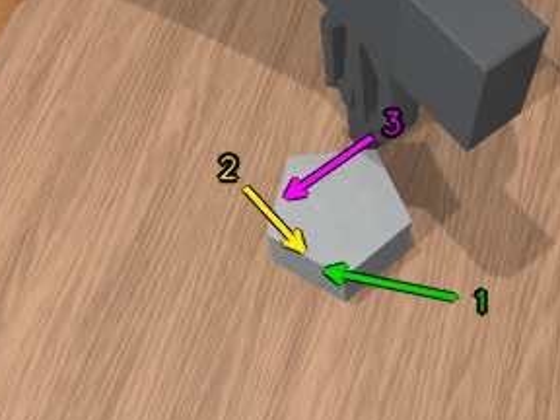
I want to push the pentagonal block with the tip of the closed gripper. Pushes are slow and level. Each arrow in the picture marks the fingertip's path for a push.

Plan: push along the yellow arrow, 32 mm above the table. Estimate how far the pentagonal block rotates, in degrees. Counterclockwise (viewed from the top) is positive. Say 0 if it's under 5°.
37
